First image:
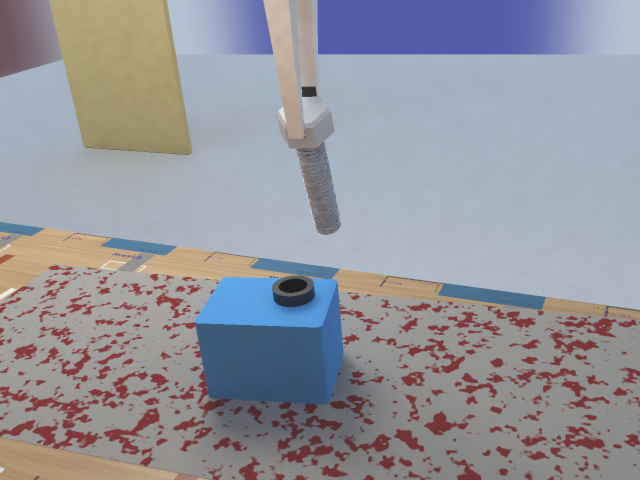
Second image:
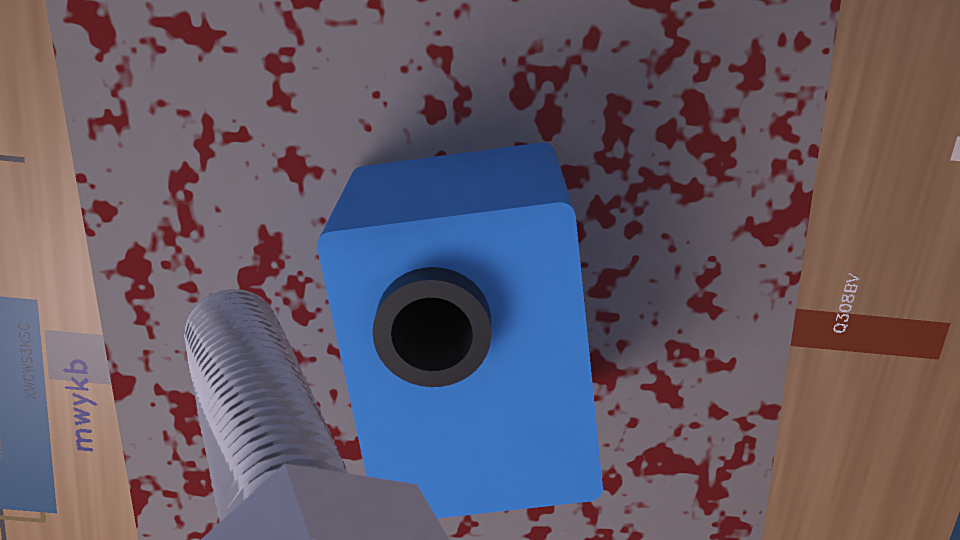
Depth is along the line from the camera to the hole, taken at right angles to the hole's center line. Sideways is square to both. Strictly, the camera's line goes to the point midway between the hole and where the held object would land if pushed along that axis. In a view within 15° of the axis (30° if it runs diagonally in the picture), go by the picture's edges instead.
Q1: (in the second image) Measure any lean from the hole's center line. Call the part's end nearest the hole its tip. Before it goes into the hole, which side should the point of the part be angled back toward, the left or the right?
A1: It should be angled back toward the right.
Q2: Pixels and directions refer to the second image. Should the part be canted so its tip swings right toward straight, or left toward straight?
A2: Right
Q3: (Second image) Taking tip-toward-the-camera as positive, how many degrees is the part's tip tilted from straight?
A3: -10 degrees
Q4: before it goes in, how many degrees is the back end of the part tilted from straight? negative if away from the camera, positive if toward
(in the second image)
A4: +10°
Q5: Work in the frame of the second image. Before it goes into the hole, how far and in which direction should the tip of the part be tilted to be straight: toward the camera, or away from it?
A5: 10° toward the camera
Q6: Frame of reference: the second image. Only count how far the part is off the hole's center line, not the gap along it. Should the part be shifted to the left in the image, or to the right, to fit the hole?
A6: It should be shifted to the right.
